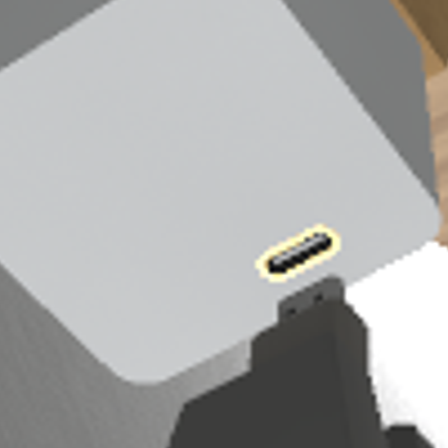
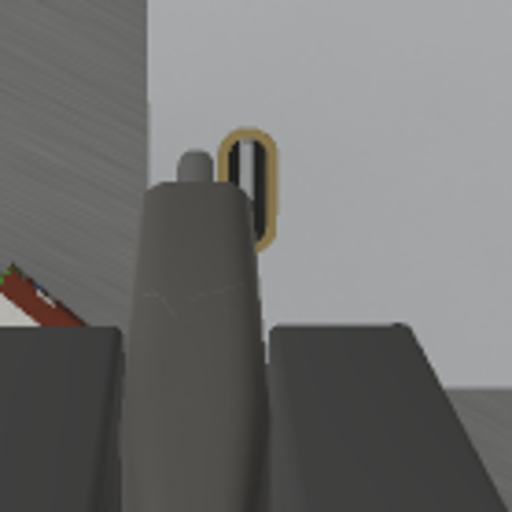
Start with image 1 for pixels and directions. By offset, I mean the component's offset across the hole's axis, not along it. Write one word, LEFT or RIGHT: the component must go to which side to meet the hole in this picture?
LEFT

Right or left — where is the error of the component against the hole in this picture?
Right

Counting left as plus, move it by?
1.4 mm

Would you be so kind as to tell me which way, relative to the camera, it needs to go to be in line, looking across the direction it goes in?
Toward the camera

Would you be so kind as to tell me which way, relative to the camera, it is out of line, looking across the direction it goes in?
Away from the camera
